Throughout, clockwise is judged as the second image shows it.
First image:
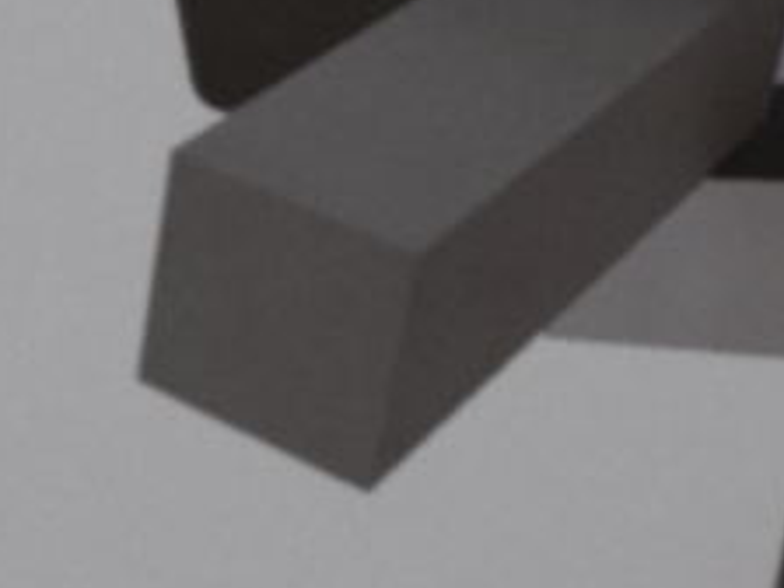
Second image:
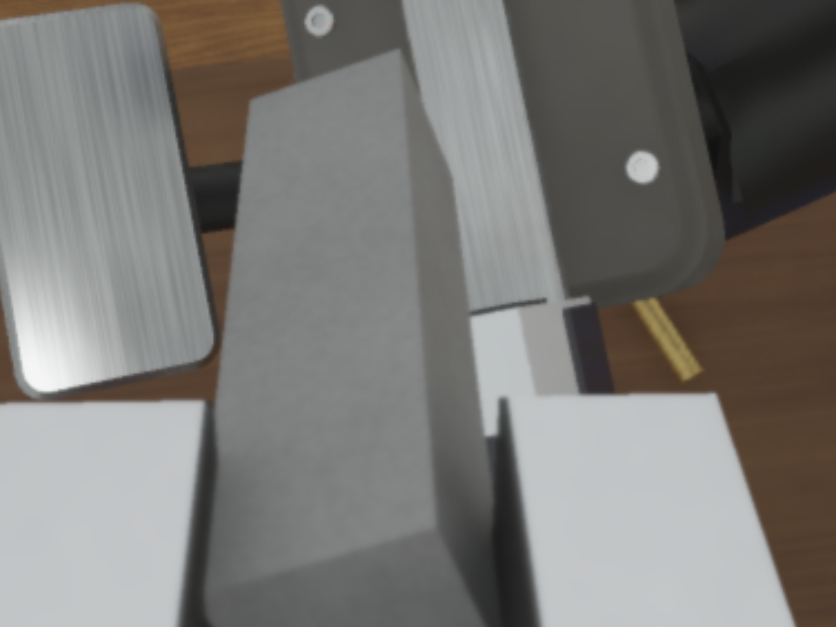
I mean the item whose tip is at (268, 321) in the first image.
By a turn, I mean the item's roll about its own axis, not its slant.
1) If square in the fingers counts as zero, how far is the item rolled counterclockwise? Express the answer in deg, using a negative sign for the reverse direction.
+20

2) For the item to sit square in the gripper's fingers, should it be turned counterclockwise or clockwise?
Clockwise
